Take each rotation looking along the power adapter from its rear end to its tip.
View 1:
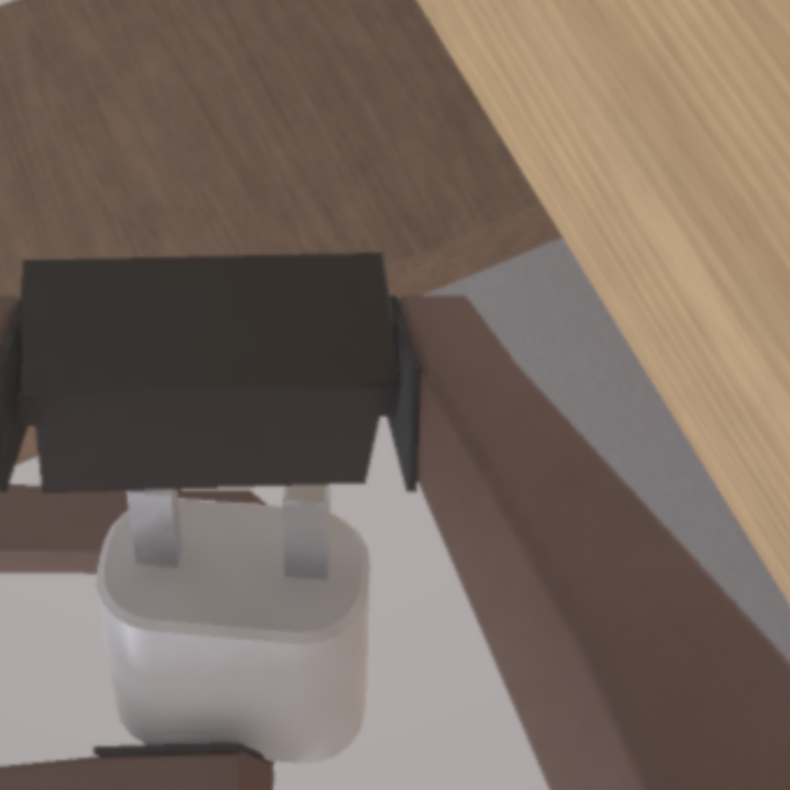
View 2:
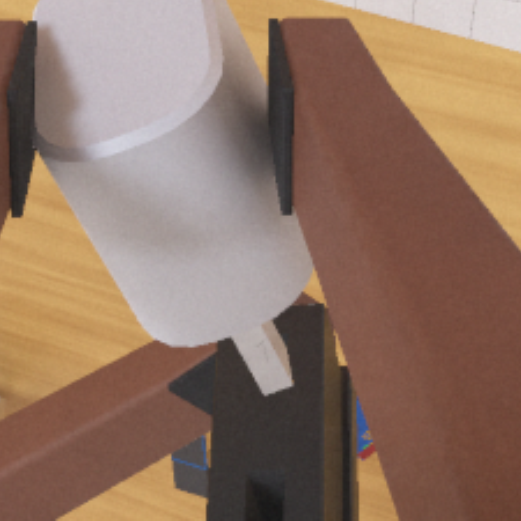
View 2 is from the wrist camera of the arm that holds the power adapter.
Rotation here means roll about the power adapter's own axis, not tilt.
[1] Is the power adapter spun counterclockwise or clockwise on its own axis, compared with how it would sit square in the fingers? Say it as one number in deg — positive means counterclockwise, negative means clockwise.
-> 4
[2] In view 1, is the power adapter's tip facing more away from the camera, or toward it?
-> toward
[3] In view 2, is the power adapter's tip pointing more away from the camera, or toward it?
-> away
